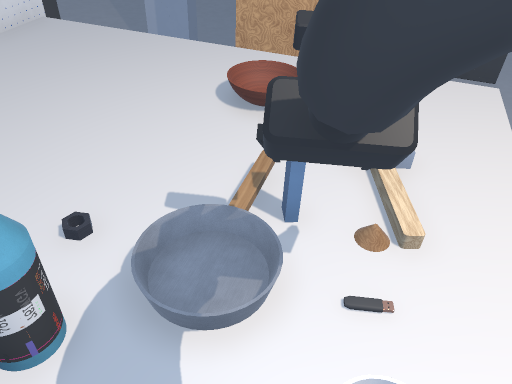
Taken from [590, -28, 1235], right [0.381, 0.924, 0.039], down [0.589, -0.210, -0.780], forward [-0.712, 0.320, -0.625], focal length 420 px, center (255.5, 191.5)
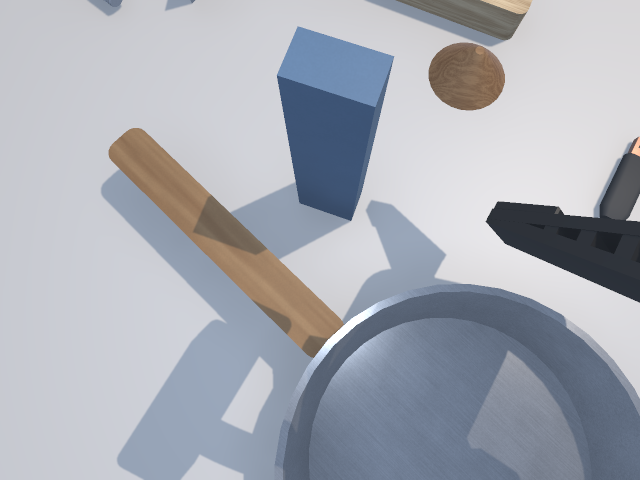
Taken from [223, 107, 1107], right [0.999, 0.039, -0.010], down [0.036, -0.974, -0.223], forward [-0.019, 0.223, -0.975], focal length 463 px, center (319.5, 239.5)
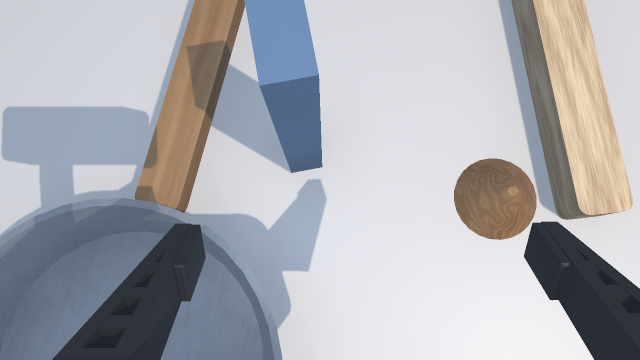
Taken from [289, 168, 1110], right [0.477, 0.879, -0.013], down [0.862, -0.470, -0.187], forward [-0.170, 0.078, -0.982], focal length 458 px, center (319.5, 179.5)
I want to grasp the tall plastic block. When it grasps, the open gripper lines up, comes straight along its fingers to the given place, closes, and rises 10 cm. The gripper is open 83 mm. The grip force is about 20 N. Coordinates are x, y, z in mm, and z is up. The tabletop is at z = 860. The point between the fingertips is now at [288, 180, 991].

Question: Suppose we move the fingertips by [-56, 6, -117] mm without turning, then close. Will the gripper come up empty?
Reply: No

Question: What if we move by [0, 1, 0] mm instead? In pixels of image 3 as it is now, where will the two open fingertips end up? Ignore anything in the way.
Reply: [207, 238] and [531, 236]

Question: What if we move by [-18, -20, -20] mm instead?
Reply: [134, 225] and [409, 223]

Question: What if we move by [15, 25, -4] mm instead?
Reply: [315, 245] and [631, 244]

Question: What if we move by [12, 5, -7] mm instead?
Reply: [246, 272] and [555, 271]

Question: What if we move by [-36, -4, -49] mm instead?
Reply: [186, 168] and [407, 166]
